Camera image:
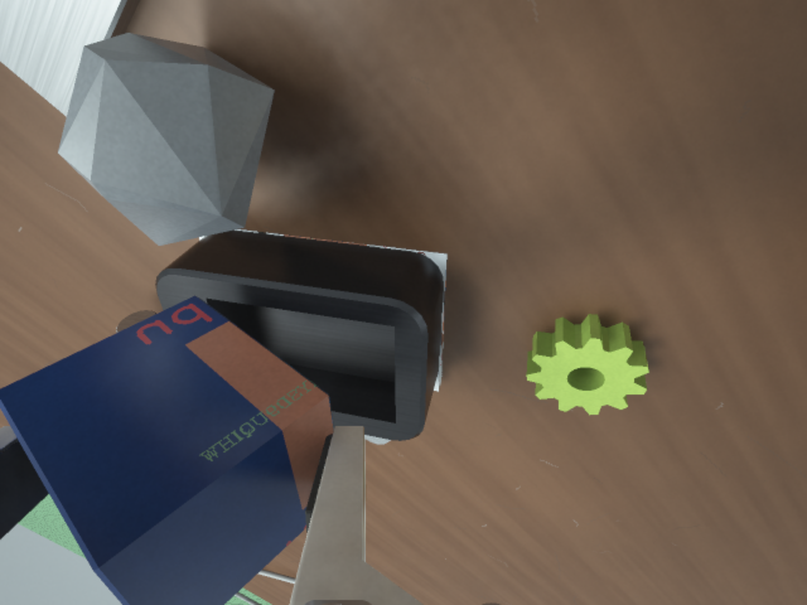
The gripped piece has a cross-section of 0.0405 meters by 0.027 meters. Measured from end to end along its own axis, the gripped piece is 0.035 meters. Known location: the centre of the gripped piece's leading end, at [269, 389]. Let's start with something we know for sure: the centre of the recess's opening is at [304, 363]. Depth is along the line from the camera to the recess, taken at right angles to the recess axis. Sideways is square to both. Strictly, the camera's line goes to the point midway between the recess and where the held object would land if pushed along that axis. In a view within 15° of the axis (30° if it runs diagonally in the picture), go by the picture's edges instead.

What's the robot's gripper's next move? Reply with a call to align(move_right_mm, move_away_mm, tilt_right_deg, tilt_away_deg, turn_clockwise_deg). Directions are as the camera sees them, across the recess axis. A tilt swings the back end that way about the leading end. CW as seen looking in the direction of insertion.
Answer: align(3.4, 7.0, 23, -16, 0)
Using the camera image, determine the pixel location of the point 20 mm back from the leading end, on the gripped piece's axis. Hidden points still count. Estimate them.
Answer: [171, 455]
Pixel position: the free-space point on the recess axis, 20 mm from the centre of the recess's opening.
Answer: [264, 430]
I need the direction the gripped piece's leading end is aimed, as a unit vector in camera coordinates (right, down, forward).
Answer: [0.66, -0.45, 0.60]
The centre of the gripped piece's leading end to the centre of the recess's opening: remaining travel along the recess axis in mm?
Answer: 16.2 mm
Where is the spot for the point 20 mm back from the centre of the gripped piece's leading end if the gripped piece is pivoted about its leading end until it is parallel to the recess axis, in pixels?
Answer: [212, 477]
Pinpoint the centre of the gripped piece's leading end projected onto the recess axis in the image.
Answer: [273, 416]
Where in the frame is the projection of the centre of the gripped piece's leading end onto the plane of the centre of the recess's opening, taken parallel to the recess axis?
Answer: [302, 338]
